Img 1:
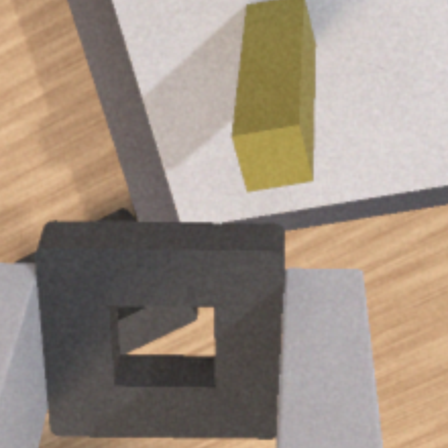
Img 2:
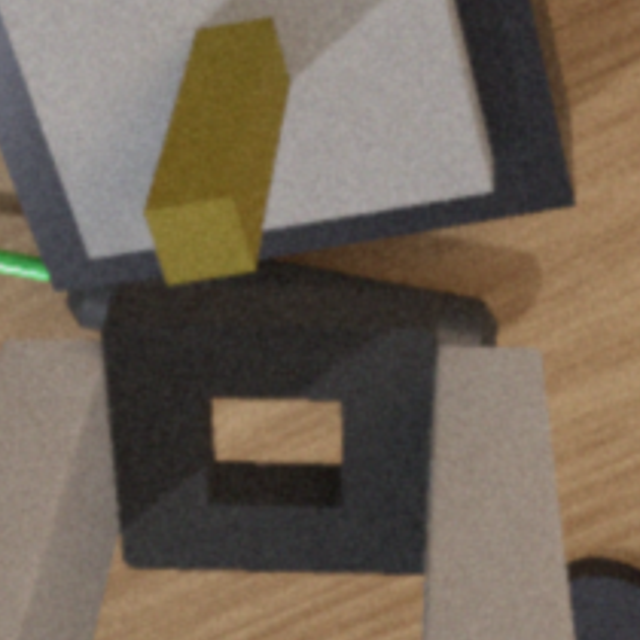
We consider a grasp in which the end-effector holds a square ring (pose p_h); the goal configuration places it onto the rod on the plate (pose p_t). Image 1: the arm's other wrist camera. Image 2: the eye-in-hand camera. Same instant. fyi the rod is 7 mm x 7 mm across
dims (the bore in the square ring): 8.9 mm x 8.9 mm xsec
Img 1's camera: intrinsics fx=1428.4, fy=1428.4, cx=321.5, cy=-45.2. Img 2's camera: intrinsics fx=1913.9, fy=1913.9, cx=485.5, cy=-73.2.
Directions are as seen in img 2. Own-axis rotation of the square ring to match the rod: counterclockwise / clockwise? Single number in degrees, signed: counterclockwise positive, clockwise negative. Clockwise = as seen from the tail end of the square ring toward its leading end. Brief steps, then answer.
Across its leading end, its midline runs from [123, 407] to [436, 414]
Matched to the rod, that would run from [129, 433] to [432, 387]
So it's rolled about 13° clockwise
=> 13
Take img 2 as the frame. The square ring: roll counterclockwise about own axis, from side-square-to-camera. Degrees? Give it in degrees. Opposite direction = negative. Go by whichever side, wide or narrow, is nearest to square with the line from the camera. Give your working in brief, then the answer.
Across its leading end, its midline runs from [123, 407] to [436, 414]
Square to the camera, that would run from [123, 388] to [434, 432]
So it's rolled about 9° counterclockwise
=> 9
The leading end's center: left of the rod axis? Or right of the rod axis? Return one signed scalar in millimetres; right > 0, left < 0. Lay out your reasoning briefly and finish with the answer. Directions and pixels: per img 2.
Leading end at [279, 410], rod at [199, 241]
Gap along the axis ≈ 21.6 mm
Pushed straight on, it lands at [309, 220]
Its miss has a component of 104.0 px right
Scale that way ≈ 13.08 px/mm
Offset = 104.0 / 13.08 = 8.0 mm
=> 8.0
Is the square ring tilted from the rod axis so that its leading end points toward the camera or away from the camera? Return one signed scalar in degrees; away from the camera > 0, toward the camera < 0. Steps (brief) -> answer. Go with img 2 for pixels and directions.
If it were straight, the square ring would be seen about 41° from end-on
It's seen about 42° from end-on
Its tail end leans 42 - 41 = 1° away from the camera, so its leading end points toward the camera
=> -1
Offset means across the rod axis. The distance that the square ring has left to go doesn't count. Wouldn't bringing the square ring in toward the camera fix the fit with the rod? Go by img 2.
No
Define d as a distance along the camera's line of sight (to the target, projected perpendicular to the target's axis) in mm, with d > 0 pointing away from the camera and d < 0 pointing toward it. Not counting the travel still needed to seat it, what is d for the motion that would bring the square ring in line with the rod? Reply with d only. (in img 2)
3.7
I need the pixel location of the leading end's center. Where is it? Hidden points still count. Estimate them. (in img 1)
[167, 315]
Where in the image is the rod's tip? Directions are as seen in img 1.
[272, 159]
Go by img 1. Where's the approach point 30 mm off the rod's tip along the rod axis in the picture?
[259, 365]
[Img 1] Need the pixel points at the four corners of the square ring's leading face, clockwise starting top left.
[42, 218], [285, 221], [284, 406], [58, 403]
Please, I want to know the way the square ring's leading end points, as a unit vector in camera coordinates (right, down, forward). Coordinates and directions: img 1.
[0.00, -0.43, 0.90]
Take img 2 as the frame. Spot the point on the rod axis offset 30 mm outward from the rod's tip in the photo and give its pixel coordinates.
[131, 524]
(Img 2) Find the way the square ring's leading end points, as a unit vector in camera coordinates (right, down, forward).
[0.01, -0.46, 0.89]
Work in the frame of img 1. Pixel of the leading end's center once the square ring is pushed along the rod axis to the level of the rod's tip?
[189, 174]
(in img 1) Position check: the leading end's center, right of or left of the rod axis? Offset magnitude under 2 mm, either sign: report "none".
Left
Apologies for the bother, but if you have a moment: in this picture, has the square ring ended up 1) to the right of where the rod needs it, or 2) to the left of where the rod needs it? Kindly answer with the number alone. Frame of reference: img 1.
2
